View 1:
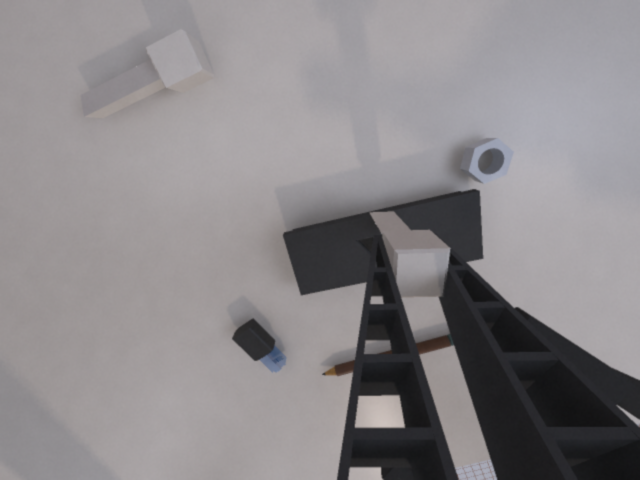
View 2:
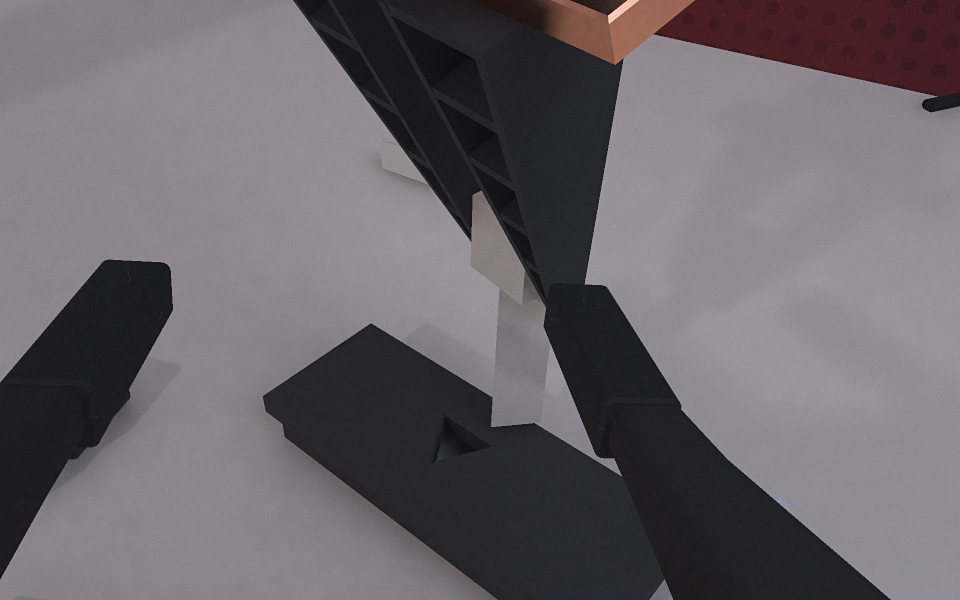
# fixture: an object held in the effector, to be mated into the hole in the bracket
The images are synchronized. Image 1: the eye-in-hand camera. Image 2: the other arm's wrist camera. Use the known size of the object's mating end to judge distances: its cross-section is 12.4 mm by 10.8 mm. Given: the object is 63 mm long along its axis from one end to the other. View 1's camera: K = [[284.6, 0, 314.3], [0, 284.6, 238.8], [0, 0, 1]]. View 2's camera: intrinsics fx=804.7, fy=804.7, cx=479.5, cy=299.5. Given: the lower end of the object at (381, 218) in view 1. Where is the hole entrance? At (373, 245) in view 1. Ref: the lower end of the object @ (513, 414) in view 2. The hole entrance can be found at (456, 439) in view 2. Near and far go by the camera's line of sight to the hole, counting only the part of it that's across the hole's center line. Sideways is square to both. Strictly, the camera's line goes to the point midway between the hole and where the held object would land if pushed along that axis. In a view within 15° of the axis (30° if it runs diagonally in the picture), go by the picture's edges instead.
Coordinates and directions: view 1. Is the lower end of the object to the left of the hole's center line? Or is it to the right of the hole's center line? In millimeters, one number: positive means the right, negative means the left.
+10.1
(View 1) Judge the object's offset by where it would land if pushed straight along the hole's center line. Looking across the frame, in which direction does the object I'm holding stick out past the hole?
To the right.
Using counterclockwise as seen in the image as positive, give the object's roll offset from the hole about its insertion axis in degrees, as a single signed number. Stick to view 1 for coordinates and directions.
-12
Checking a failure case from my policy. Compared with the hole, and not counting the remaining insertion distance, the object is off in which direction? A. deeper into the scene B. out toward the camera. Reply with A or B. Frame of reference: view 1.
B
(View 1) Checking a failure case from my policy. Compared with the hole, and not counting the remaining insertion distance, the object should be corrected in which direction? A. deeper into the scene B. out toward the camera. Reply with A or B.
A
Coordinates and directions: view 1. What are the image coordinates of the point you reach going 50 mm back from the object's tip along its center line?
(408, 257)
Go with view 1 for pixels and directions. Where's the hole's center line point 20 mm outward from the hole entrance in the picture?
(380, 260)
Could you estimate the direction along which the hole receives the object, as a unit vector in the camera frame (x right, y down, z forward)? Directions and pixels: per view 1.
[0.03, -0.35, 0.94]
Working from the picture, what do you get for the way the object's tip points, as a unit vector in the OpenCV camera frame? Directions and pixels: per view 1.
[0.03, -0.34, 0.94]
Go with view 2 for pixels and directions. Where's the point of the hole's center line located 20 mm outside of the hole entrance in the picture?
(457, 379)
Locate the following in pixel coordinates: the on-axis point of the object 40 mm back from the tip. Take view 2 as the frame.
(524, 288)
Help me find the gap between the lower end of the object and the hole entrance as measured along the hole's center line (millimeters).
1.4 mm
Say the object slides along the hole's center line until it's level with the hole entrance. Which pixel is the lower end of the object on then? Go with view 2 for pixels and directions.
(512, 418)
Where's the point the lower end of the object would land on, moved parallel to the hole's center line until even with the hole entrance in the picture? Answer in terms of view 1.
(380, 217)
